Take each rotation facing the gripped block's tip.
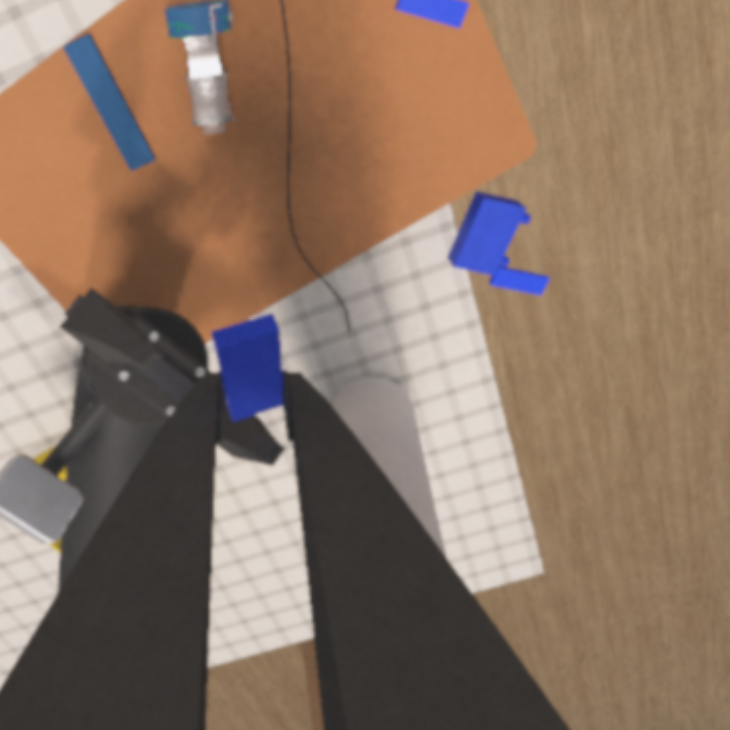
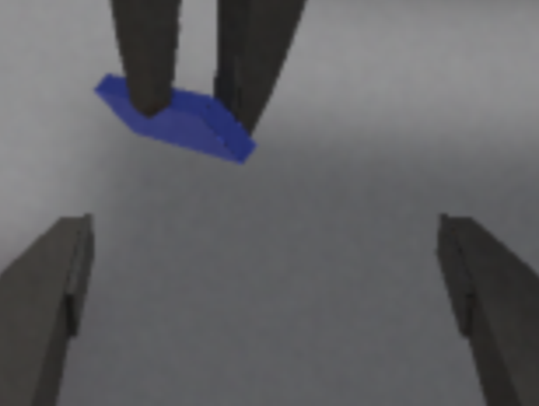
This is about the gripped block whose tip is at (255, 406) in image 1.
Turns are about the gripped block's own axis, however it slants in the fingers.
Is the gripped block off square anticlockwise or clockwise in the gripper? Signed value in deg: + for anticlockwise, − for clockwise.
-17
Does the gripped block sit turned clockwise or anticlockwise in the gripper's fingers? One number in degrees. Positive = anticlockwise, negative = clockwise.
-17
